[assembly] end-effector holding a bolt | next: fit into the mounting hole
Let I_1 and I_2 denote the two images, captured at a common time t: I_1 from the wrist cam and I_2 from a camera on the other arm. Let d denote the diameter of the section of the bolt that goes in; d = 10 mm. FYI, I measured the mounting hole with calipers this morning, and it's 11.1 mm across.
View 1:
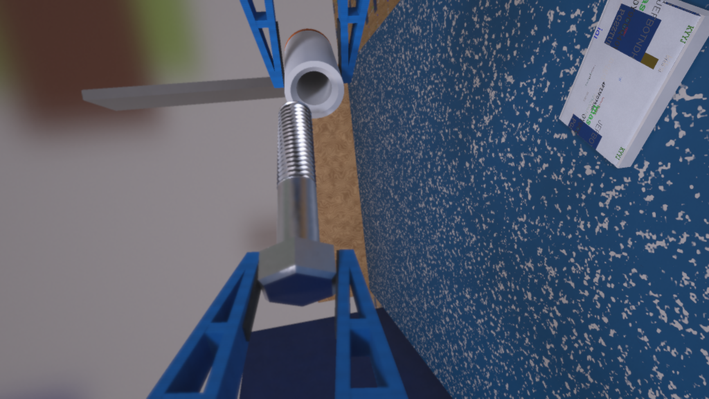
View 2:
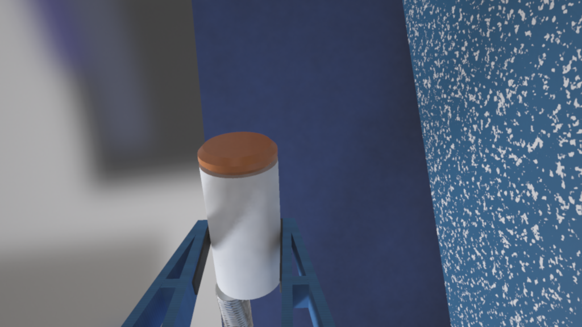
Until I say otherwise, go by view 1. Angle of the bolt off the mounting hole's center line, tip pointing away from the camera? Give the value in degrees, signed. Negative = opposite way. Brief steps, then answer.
If it were straight, the bolt would be seen about 24° from end-on
It's seen about 39° from end-on
Its tail end leans 39 - 24 = 15° away from the camera, so its tip points toward the camera
=> -15
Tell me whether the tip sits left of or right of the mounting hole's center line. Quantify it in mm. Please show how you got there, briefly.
Tip at (294, 113), mounting hole at (314, 90)
Gap along the axis ≈ 8.1 mm
Pushed straight in, it lands at (294, 102)
Its miss has a component of 21.3 px left
Scale that way ≈ 3.24 px/mm
Offset = 21.3 / 3.24 = 6.6 mm
=> Left, 6.6 mm
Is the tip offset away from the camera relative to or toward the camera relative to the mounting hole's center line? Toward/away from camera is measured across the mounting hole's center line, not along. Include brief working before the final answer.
View 1: tip at (294, 113), mounting hole at (314, 90)
View 2: tip at (231, 286), mounting hole at (249, 273)
Let g be the gap along the axis, d the offset away from view 1's camera, and s the offset to the right in view 1
s ≈ -6.6 mm
In view 1 it looks 5.6 mm out along the axis: 0.36 g + 0.93 d + 0.07 s = 5.6
In view 2 it looks 2.8 mm out along the axis: 0.72 g - 0.68 d + 0.12 s = 2.8
Solving: g = 8.2 mm, d = 3.4 mm
=> Away
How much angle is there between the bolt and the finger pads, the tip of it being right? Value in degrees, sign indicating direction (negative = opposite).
-5
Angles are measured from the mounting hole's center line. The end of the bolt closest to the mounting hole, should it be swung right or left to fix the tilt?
It should be swung left.
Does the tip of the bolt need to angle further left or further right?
Further left
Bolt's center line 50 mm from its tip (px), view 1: (298, 261)
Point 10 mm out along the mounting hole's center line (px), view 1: (316, 103)
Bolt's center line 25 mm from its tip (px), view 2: (238, 322)
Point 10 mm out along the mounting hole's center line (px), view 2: (252, 299)
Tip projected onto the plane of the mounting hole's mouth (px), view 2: (228, 265)
